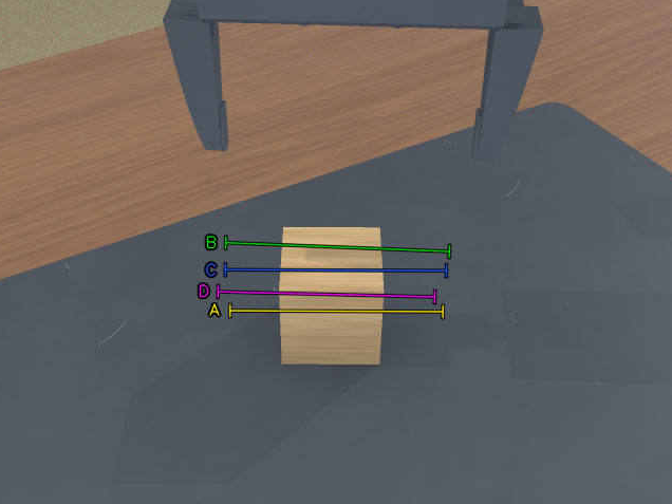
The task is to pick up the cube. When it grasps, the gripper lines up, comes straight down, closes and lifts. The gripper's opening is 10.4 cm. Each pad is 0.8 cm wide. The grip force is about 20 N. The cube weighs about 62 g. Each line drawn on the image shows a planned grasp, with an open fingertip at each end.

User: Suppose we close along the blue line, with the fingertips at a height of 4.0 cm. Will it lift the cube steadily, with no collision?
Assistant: Yes.
